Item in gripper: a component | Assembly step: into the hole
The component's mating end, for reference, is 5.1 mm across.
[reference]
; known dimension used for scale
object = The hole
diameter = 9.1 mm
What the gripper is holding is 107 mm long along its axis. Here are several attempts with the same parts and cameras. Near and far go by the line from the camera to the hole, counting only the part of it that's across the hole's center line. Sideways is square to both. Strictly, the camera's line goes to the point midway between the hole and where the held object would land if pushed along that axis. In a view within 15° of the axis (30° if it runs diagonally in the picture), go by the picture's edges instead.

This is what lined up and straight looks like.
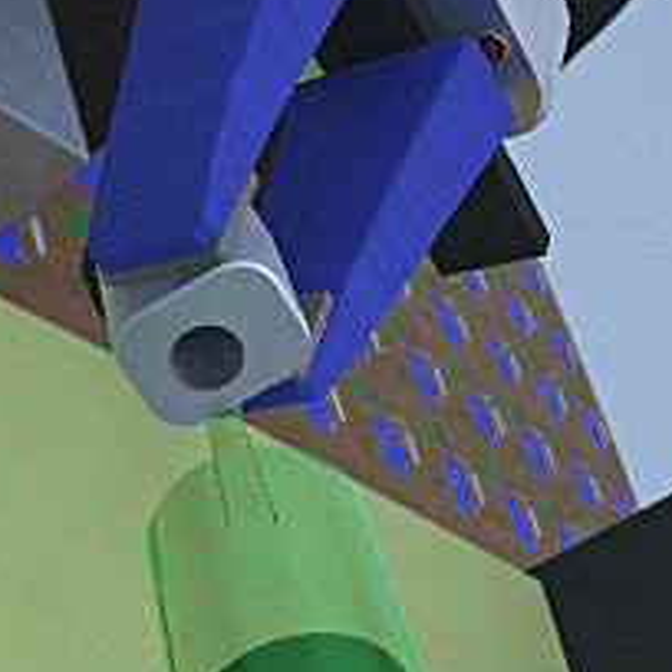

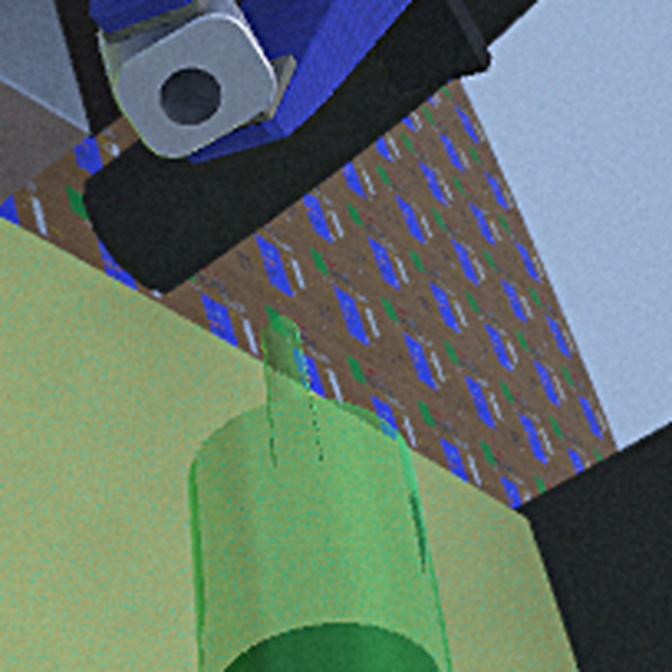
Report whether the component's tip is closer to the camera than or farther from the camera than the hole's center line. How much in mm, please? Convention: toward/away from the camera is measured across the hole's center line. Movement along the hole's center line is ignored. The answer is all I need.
0.0 mm
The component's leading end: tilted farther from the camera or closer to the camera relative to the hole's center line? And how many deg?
7.3 degrees closer
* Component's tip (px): [279, 331]
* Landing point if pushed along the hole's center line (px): [190, 97]

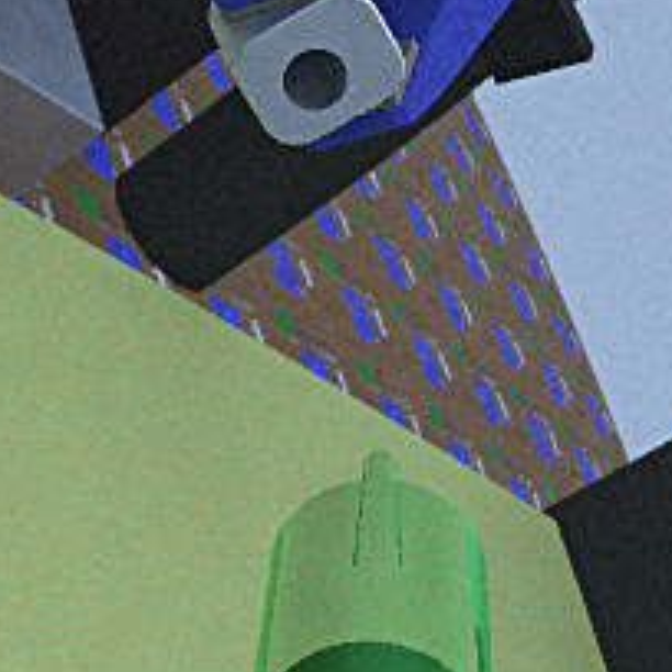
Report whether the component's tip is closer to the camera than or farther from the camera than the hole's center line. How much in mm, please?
21.7 mm farther
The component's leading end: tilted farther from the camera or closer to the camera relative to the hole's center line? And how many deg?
11.4 degrees farther
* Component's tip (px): [381, 465]
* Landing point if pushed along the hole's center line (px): [291, 245]

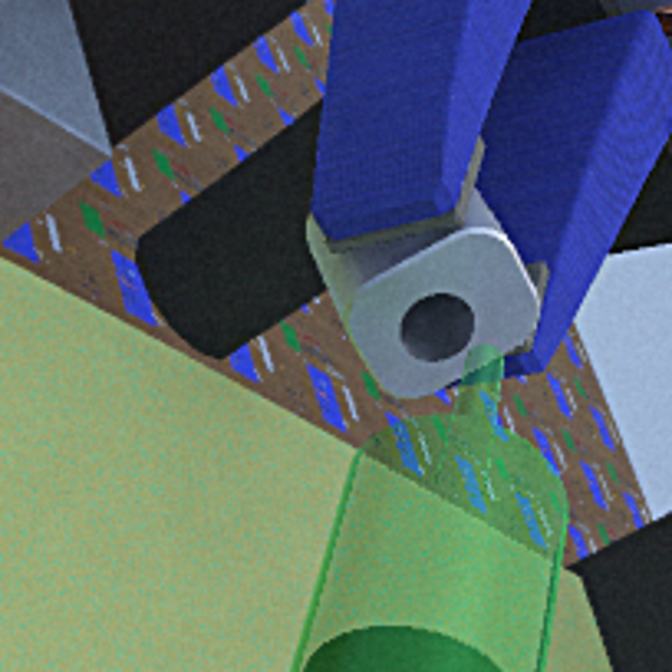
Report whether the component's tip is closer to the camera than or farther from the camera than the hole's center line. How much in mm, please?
0.6 mm closer
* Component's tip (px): [485, 359]
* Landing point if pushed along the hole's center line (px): [459, 311]

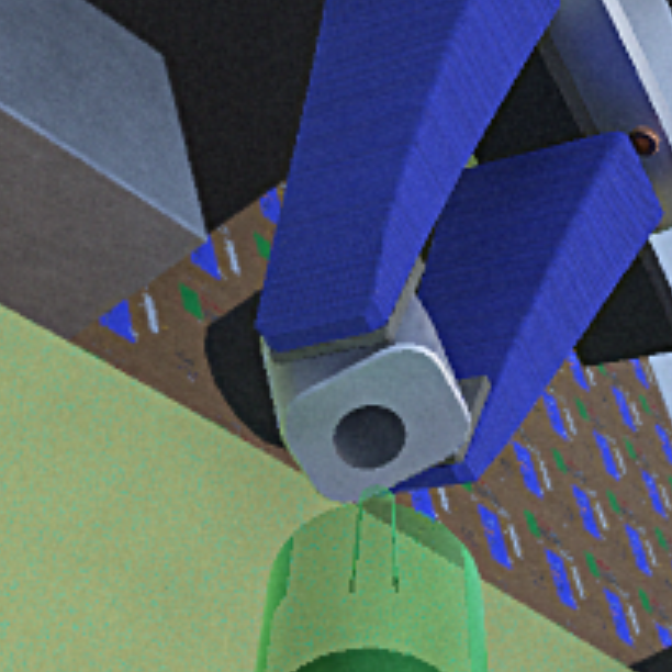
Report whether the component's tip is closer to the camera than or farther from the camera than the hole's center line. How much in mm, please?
1.1 mm farther
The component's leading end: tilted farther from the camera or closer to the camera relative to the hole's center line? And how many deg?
9.7 degrees farther
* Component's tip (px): [376, 500]
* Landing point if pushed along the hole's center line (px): [361, 448]

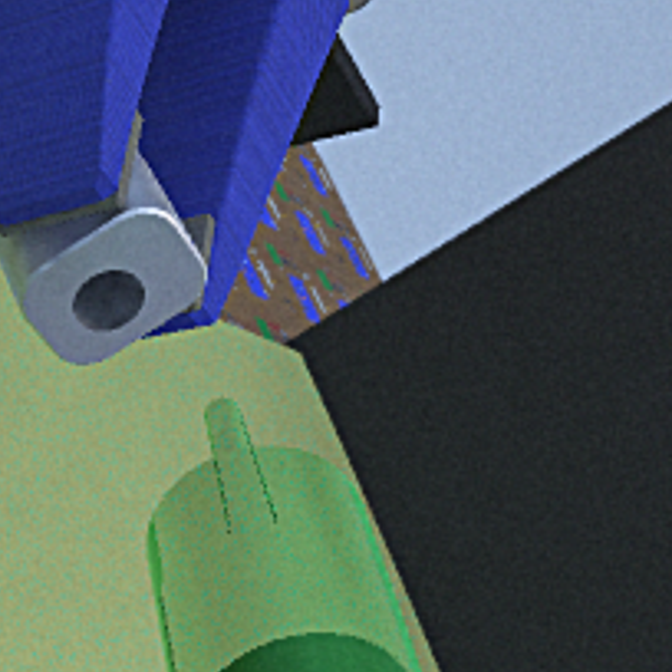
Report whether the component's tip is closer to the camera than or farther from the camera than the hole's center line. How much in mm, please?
3.5 mm farther
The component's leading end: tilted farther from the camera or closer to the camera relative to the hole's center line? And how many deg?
11.5 degrees farther
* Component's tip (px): [222, 413]
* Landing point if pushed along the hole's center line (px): [162, 298]

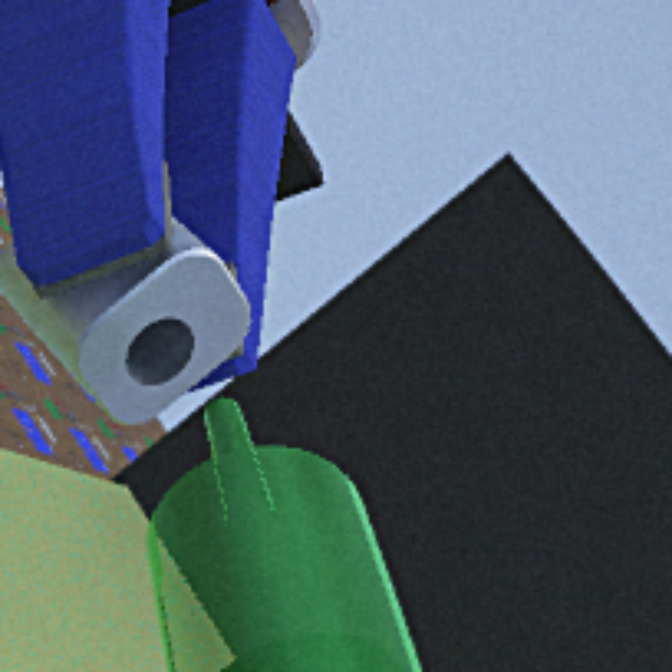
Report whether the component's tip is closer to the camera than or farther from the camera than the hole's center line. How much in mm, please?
1.7 mm farther
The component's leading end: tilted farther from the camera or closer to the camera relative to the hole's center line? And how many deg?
14.7 degrees farther
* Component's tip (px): [222, 413]
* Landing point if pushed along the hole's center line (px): [169, 358]
